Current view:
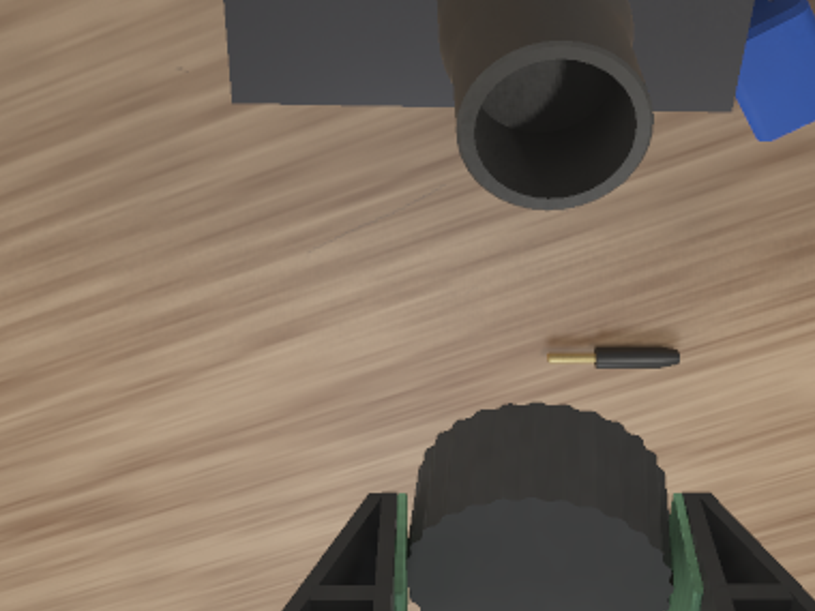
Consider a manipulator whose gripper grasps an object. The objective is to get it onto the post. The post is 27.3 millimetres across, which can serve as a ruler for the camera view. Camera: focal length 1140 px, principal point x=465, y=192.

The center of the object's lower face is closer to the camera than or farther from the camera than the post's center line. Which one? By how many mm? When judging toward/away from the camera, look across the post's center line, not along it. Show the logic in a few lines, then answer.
Leading end at x=541, y=488, post at x=555, y=131
Gap along the axis ≈ 32.0 mm
Pushed straight on, it lands at x=521, y=327
Its miss has a component of 187.6 px farther from the camera
Scale that way ≈ 5.49 px/mm
Offset = 187.6 / 5.49 = 34.2 mm
Answer: 34.2 mm farther
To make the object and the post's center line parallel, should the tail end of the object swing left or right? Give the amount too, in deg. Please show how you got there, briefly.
Leading end at x=541, y=488
10 mm back along its center line: x=538, y=553
If it were straight, that would be at x=548, y=551
The difference has a component of 10.5 px left
At about 8.06 px/mm, that's 10.5 / 8.06 = 1.3 mm
Its tail end leans asin(1.3 / 10) = 7° that way, so its leading end points right
Answer: 7 degrees right
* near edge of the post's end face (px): x=544, y=47
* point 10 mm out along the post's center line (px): x=563, y=171
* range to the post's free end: 15.7 cm
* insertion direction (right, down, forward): [-0.04, -0.56, 0.83]
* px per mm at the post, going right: 7.3
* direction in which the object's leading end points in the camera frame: [0.09, -0.59, 0.80]
